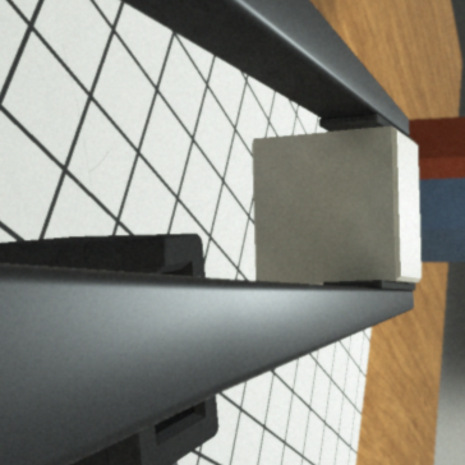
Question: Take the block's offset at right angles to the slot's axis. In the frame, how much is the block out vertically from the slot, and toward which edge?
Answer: 22.0 mm, toward the top edge
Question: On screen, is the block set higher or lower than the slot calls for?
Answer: higher
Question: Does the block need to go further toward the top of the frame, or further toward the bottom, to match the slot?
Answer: Further toward the bottom
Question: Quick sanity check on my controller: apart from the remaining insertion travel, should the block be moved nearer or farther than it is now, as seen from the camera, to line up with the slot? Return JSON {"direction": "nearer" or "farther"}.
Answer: {"direction": "nearer"}
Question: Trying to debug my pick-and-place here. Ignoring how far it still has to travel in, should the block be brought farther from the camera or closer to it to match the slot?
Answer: Closer
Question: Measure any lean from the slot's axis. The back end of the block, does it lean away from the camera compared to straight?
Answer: No
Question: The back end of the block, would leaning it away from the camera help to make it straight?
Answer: Yes
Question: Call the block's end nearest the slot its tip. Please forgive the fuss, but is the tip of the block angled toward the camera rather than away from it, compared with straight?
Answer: No
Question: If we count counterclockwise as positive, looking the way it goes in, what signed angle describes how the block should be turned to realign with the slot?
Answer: 9°
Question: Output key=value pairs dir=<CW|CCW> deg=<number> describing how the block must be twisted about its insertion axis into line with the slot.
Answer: dir=CCW deg=9
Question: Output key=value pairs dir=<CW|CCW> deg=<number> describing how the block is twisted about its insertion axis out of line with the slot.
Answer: dir=CW deg=9
